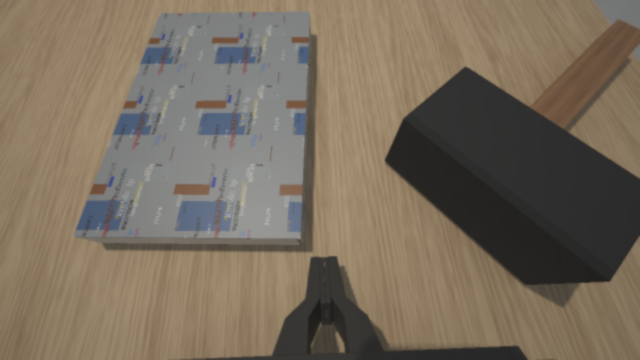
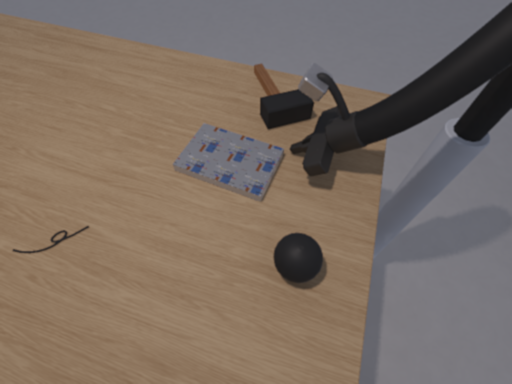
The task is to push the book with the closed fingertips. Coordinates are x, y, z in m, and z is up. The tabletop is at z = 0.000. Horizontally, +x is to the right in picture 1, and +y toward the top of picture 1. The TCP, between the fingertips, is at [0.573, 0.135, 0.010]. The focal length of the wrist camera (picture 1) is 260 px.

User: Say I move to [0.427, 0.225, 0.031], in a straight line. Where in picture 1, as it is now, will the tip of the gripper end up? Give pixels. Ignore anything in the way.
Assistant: [88, 111]

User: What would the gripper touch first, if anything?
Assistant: The book

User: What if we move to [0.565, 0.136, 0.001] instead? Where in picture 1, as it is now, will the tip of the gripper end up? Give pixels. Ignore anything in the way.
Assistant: [311, 266]

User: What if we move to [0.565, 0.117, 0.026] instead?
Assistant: [306, 305]
